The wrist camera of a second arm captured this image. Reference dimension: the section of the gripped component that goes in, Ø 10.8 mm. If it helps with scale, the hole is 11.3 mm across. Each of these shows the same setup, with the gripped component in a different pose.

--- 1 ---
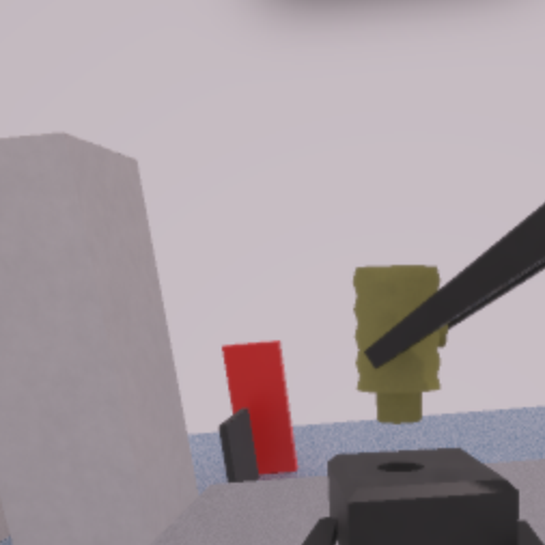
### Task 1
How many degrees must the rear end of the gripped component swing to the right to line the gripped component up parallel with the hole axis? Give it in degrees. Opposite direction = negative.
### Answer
0
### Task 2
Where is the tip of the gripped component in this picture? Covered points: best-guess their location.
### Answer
(399, 420)

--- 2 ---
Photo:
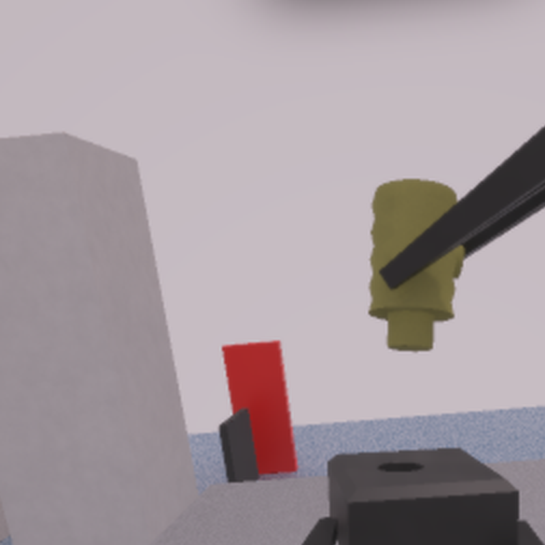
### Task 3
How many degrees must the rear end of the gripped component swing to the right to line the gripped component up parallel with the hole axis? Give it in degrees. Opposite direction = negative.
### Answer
-3
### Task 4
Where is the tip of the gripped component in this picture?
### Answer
(410, 348)

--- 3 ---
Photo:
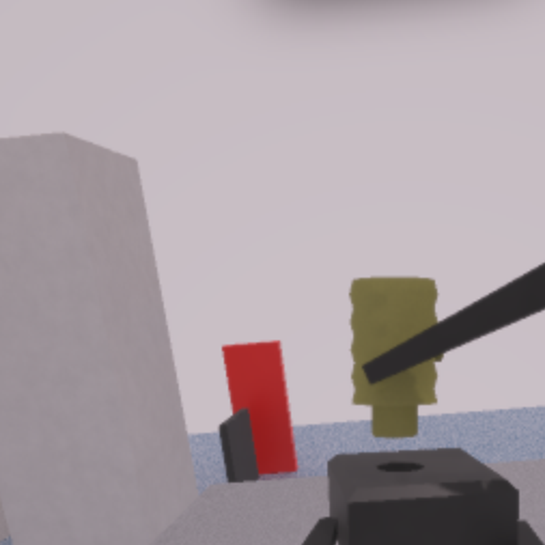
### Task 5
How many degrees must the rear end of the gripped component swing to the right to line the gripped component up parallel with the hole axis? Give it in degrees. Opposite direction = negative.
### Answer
-1
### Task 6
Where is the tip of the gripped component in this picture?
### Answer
(395, 435)
